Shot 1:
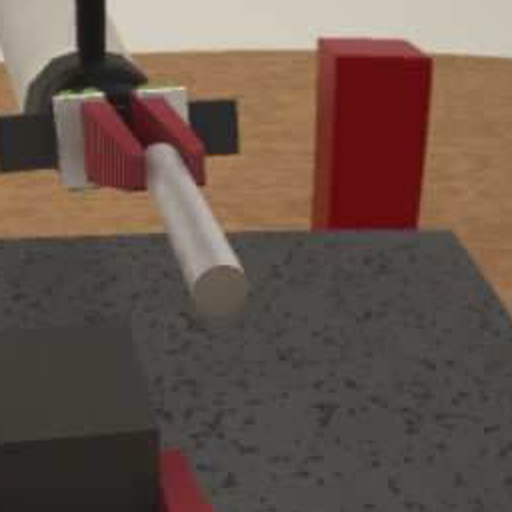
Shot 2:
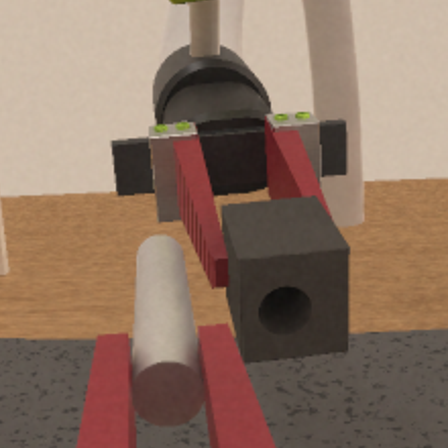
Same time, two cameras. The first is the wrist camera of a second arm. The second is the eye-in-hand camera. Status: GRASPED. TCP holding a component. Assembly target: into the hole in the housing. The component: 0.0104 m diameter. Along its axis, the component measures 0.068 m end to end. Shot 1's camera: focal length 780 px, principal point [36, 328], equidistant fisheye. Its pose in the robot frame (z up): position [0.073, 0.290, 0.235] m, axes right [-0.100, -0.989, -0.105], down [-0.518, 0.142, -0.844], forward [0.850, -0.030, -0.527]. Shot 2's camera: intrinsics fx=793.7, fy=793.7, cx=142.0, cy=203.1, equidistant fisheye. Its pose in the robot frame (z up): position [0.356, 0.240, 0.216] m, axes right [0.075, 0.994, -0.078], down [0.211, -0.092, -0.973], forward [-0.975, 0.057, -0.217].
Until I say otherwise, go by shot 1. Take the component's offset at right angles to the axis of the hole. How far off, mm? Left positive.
-31 mm
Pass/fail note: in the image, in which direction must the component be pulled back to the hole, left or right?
Left
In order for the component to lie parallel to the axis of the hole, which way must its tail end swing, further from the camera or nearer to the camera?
further
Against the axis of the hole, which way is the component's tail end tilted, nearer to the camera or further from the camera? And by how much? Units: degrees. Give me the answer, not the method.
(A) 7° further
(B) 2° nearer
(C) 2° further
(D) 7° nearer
D
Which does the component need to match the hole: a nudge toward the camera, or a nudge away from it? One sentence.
It needs a nudge away from the camera.
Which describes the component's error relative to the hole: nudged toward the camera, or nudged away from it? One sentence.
It's nudged toward the camera.
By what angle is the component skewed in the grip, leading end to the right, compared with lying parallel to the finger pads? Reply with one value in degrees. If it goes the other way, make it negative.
-1
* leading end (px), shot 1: [221, 290]
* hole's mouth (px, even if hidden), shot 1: [72, 396]
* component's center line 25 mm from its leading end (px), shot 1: [193, 232]
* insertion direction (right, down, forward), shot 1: [0.02, 0.42, -0.91]
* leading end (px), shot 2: [160, 257]
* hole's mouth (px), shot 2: [285, 311]
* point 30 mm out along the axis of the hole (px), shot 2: [311, 379]
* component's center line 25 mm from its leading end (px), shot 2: [162, 294]
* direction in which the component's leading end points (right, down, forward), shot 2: [0.01, -0.22, 0.98]
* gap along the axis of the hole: 2 mm
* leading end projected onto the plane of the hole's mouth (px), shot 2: [160, 254]
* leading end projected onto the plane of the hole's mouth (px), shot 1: [223, 295]
